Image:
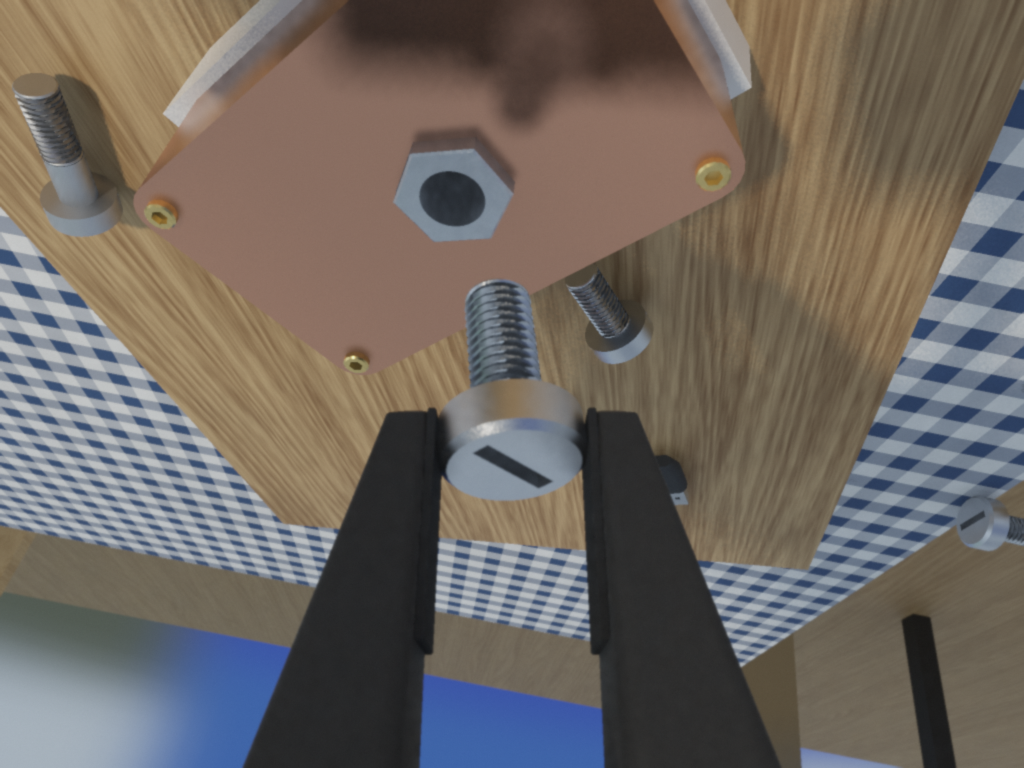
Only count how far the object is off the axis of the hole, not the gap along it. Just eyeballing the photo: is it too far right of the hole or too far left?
It's too far right.

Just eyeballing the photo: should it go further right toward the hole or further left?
It should go further left.

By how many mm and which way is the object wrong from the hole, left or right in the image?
9.4 mm right

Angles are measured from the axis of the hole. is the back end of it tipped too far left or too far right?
right

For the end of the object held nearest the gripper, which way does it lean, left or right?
right
